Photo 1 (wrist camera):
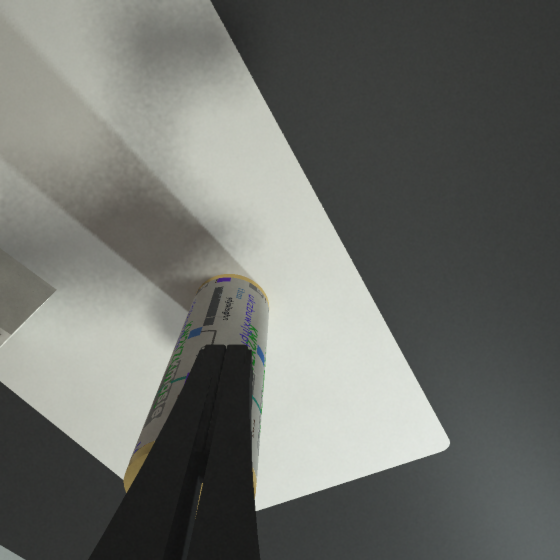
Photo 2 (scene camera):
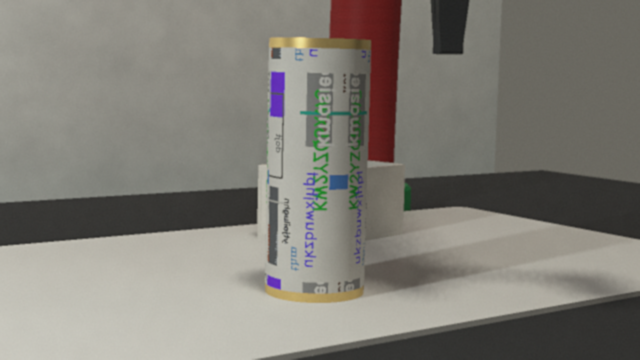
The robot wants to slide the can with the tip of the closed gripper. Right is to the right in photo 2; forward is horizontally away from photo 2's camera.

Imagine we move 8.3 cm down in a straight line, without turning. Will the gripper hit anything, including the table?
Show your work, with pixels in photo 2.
Path of the gripper's tip: [447, 54] to [441, 215]
Height above the table: 12.8 cm to 4.5 cm
Nothing is in the way.
Answer: No
